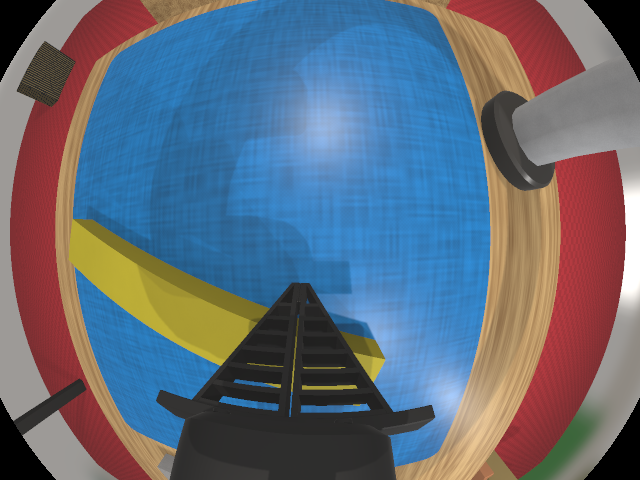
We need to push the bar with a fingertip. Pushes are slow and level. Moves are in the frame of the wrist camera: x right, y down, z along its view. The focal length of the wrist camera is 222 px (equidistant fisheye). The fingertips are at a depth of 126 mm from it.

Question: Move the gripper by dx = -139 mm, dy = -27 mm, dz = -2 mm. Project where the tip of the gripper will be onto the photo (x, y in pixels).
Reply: [124, 241]

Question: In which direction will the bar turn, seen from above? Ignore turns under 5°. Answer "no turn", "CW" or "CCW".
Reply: no turn

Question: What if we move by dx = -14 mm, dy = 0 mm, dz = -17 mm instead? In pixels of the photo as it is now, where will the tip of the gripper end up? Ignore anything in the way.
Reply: [271, 296]

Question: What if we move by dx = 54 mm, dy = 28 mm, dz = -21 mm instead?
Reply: [399, 346]

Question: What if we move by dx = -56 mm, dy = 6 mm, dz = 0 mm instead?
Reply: [213, 295]
